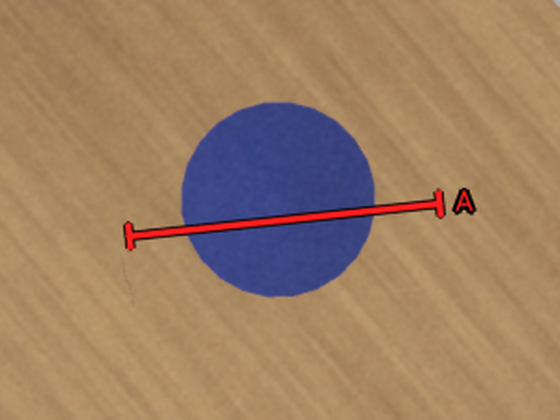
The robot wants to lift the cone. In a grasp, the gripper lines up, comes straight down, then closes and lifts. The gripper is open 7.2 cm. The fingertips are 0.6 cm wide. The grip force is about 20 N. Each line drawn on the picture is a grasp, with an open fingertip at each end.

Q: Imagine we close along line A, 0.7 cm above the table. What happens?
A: It slips out of the fingers as they lift.
